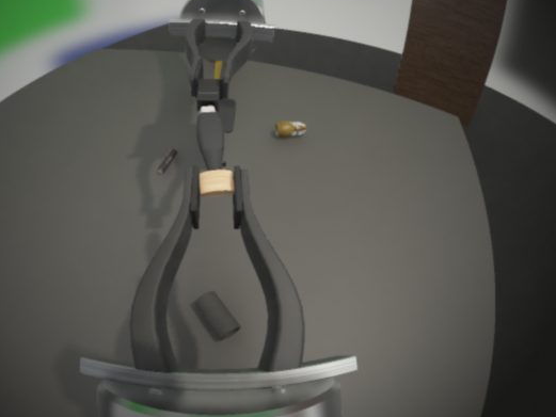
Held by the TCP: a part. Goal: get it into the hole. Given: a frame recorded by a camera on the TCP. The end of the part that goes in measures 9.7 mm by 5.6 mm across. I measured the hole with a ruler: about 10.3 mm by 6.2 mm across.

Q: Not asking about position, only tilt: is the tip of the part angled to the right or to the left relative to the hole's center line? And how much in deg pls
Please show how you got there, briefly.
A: Tip at x=207, y=110
50 mm back along its center line: x=216, y=182
If it were straight, that would be at x=202, y=182
The difference has a component of 13.6 px to the right
At about 2.29 px/mm, that's 13.6 / 2.29 = 5.9 mm
Its tail end leans asin(5.9 / 50) = 7° that way, so its tip points to the left
=> Left, 7°
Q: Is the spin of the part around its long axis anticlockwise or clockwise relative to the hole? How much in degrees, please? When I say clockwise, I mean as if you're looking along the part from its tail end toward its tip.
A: Clockwise, 1°
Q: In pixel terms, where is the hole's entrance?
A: x=207, y=105
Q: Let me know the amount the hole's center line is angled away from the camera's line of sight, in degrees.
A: 38°
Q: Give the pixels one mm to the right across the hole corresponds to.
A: 1.7
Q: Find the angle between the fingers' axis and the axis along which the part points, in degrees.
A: 7°
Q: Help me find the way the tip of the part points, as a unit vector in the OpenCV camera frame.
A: [-0.16, -0.77, 0.62]
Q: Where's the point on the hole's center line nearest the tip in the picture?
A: x=207, y=110
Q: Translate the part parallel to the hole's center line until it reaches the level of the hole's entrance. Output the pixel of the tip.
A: x=207, y=105
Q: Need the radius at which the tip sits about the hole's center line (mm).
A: 0.0 mm
